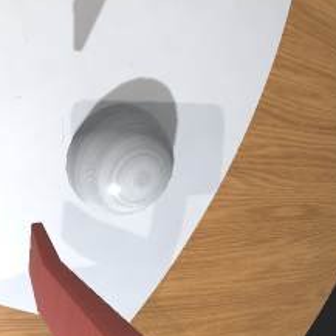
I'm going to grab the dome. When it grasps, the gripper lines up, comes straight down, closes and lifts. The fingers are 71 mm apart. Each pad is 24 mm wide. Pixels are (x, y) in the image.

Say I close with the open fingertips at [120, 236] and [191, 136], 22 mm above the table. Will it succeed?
No
